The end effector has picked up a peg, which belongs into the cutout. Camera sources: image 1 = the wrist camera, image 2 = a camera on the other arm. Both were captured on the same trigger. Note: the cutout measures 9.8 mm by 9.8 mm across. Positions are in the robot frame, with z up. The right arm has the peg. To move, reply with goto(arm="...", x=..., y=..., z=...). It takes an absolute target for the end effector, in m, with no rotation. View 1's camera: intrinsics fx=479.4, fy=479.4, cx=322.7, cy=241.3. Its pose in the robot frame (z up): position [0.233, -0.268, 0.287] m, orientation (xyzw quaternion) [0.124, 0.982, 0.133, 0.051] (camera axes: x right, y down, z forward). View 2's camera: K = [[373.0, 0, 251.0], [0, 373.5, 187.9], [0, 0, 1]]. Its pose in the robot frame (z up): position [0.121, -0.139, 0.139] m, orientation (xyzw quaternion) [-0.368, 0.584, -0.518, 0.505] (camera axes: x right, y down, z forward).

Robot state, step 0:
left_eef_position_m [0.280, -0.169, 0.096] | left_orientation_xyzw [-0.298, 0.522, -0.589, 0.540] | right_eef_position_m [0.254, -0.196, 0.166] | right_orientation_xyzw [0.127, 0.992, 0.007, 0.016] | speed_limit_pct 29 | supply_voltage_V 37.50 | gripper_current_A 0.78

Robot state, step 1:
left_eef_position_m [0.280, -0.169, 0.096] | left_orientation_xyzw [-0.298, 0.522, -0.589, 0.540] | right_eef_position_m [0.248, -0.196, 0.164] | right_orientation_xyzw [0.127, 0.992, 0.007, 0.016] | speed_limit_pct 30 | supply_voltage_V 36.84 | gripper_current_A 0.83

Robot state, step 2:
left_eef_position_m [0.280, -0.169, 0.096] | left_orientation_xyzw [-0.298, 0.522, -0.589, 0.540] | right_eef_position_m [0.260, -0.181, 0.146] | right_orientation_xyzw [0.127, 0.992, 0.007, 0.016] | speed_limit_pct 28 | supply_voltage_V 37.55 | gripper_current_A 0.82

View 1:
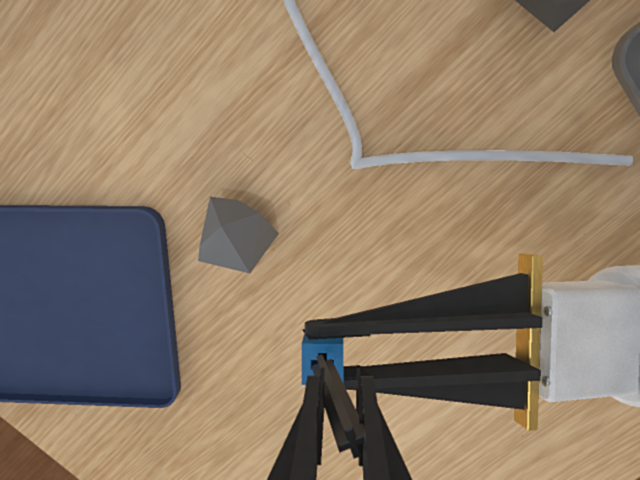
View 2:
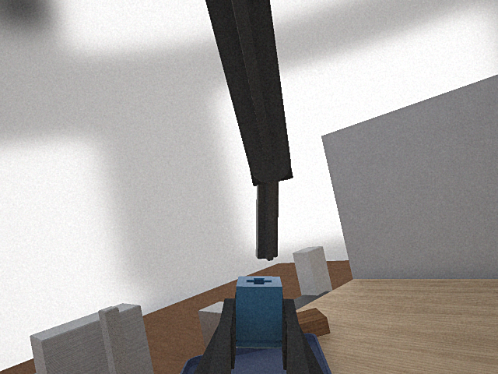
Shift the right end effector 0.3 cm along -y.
goto(arm="right", x=0.260, y=-0.184, z=0.146)
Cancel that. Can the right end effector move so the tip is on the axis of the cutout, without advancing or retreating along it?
goto(arm="right", x=0.261, y=-0.178, z=0.147)
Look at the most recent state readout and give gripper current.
0.82 A
